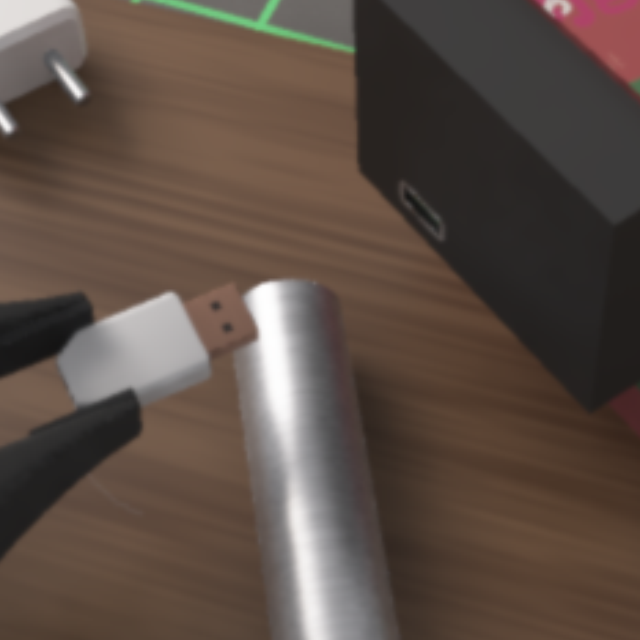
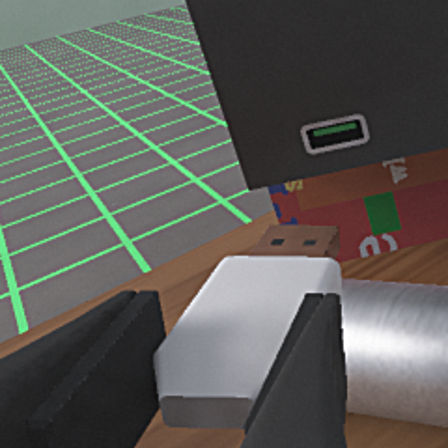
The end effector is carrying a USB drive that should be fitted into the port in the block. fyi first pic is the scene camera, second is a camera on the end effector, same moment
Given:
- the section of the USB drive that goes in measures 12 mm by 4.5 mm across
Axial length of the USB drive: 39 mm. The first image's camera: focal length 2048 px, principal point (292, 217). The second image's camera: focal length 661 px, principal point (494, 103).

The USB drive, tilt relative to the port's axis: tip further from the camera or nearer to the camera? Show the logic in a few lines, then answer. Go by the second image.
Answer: If it were straight, the USB drive would be seen about 30° from end-on
It's seen about 34° from end-on
Its tail end leans 34 - 30 = 4° further from the camera, so its tip points nearer to the camera
=> Nearer
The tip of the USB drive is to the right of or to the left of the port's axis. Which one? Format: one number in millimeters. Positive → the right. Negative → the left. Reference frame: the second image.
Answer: -0.7
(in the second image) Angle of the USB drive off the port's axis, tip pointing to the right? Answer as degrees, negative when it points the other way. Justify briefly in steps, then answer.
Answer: Tip at (304, 236)
30 mm back along its center line: (238, 358)
If it were straight, that would be at (273, 353)
The difference has a component of 33.1 px to the left
At about 8.1 px/mm, that's 33.1 / 8.1 = 4.1 mm
Its tail end leans asin(4.1 / 30) = 8° that way, so its tip points to the right
=> +8
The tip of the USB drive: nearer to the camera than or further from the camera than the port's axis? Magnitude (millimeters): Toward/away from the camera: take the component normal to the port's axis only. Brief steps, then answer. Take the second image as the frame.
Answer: The second image: tip at (304, 236), port at (335, 134)
The first image: tip at (247, 310), port at (421, 210)
Let g be the gap along the axis, d the offset away from the second image's camera, and s the offset to the right in the second image
s ≈ -0.7 mm
In the second image it looks 18.0 mm out along the axis: 0.36 g + 0.93 d + 0.01 s = 18.0
In the first image it looks 40.2 mm out along the axis: 0.93 g + 0.37 d - 0.03 s = 40.2
Solving: g = 42.0 mm, d = 3.1 mm
=> 3.1 mm further
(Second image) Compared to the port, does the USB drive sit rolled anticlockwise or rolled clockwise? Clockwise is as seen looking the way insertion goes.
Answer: Clockwise
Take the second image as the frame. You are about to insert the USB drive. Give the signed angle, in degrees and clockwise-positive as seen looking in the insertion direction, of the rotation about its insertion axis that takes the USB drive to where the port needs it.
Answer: -10°
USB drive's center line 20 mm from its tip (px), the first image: (155, 349)
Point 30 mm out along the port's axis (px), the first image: (302, 281)
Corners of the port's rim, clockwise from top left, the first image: (403, 184), (440, 222), (440, 237), (403, 199)
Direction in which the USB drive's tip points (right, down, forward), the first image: [0.90, -0.37, 0.24]
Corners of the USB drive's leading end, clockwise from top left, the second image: (268, 224), (339, 225), (340, 248), (271, 247)
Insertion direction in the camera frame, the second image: [-0.14, -0.31, 0.94]
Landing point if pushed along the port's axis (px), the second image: (329, 145)
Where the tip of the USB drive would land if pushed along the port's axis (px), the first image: (415, 211)
